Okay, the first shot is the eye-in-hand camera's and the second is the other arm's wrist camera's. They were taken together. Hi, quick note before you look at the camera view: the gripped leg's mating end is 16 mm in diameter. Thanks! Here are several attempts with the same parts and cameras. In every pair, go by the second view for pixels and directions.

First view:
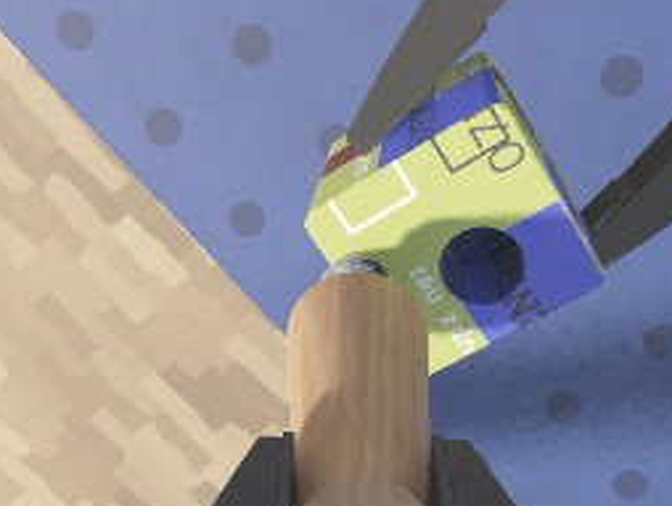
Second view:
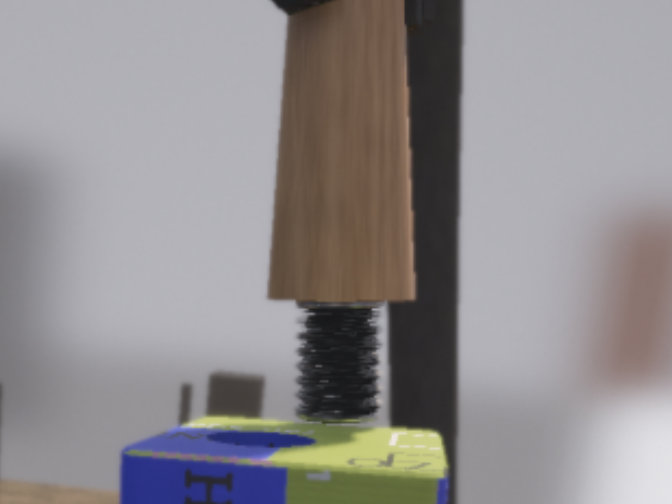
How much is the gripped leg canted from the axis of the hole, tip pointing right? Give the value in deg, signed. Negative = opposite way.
2.5

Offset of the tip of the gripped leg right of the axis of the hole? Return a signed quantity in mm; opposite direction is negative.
12.2
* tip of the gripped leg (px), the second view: [337, 416]
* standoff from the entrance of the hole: 1.7 mm

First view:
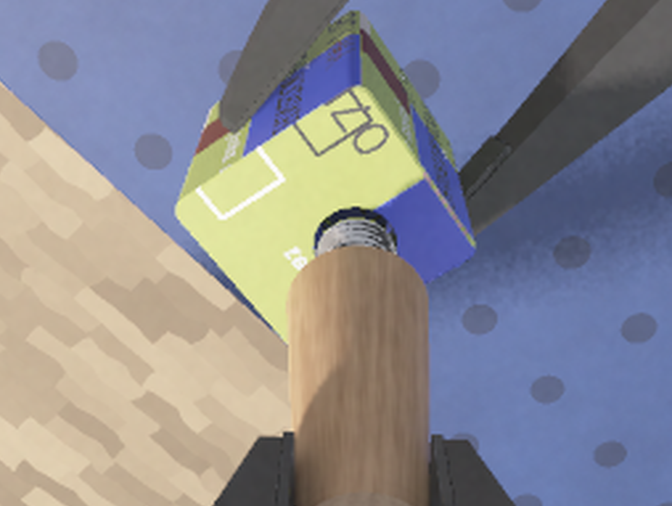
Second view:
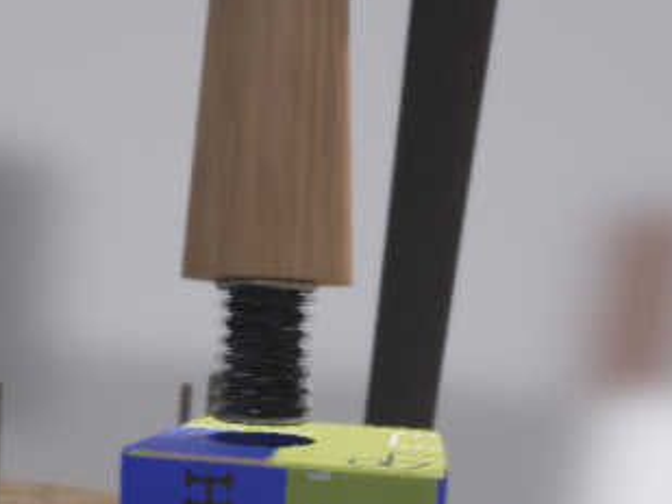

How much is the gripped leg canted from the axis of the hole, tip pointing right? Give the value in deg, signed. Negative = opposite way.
0.1

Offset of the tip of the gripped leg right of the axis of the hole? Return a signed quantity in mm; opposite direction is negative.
-0.2
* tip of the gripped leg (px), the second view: [261, 420]
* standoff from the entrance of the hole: 2.8 mm

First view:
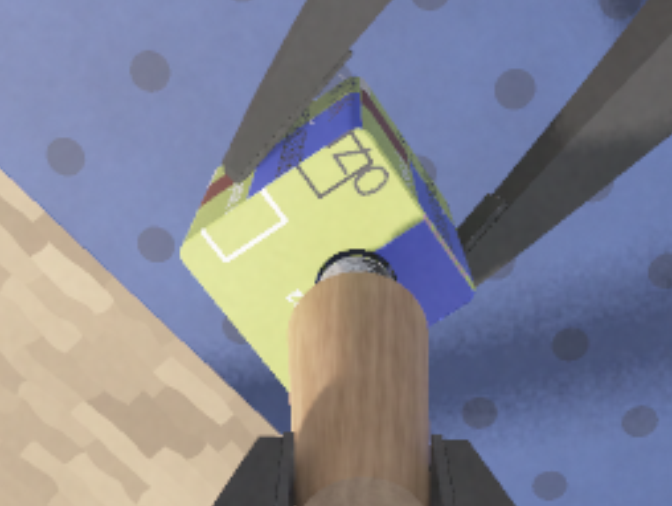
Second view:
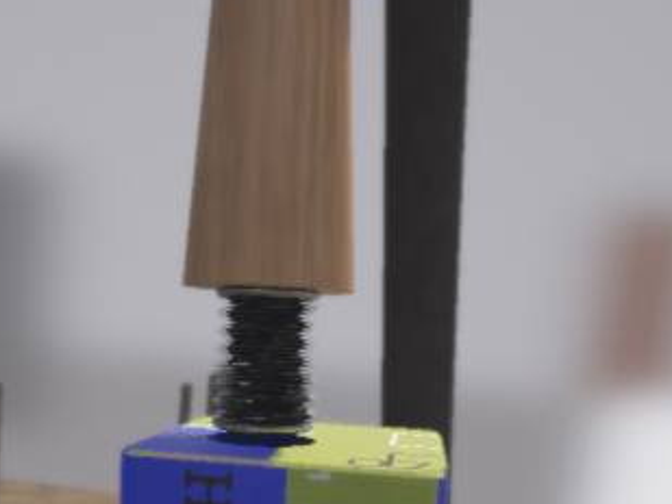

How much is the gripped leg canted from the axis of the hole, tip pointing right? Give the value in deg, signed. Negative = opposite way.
0.0

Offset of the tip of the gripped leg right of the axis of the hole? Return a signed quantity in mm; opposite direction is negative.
0.0
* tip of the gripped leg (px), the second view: [262, 428]
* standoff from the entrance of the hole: 1.6 mm

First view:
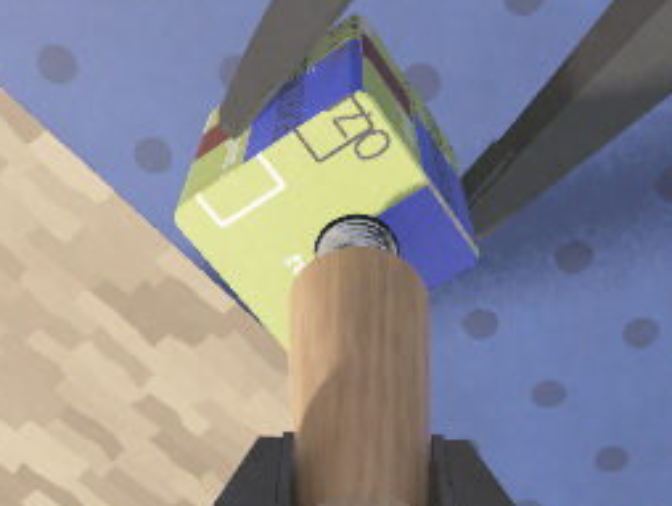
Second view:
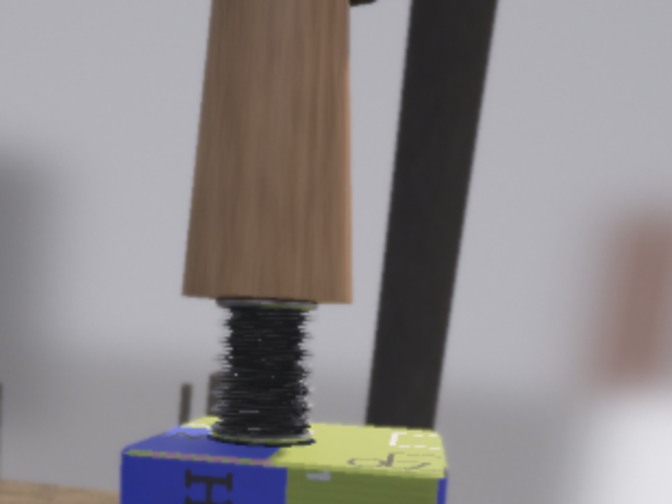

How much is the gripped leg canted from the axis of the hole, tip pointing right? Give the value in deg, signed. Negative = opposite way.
0.0

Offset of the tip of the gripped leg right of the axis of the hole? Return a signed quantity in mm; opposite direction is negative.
-0.1
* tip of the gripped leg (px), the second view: [260, 437]
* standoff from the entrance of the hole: 0.2 mm
